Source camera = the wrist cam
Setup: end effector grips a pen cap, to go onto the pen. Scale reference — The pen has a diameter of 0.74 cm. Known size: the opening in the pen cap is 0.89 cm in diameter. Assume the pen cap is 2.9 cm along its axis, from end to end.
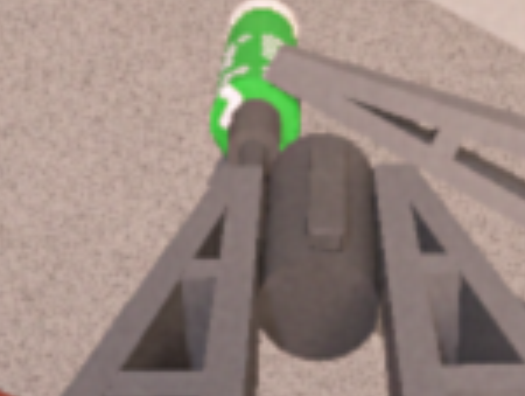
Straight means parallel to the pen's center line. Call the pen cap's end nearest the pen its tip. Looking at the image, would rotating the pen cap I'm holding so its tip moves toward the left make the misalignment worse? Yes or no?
No
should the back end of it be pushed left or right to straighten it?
right
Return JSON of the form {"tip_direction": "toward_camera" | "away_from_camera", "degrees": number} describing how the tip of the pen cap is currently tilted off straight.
{"tip_direction": "toward_camera", "degrees": 10}
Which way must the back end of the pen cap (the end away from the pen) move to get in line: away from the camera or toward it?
Toward it
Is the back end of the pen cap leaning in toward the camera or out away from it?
away
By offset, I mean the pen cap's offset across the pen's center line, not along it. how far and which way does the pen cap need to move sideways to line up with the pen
8 mm left
